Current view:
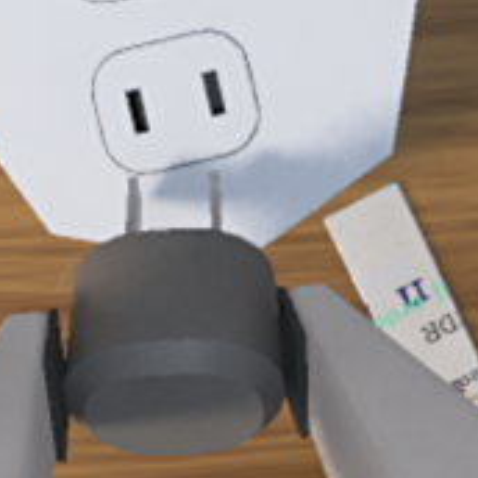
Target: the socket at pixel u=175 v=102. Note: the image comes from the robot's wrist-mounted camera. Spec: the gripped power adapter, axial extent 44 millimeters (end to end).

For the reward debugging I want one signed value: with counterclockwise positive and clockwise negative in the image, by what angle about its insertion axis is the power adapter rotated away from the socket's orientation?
-9°
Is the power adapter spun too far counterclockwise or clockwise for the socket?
Clockwise
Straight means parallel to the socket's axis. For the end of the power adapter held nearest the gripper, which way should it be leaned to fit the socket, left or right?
left
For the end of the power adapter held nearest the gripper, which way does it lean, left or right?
right
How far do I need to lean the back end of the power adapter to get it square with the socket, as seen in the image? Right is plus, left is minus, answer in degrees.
-2°
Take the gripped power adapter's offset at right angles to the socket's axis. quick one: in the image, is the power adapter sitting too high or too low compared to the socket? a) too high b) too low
b
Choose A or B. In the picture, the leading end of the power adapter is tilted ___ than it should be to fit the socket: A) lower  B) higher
B
